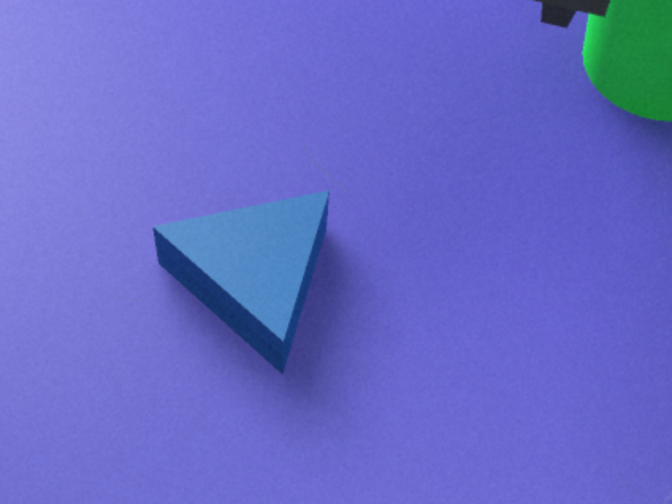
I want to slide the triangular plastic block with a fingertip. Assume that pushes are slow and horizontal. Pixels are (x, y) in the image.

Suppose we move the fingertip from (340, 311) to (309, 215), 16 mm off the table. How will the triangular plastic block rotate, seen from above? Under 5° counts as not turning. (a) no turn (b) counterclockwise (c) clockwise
b
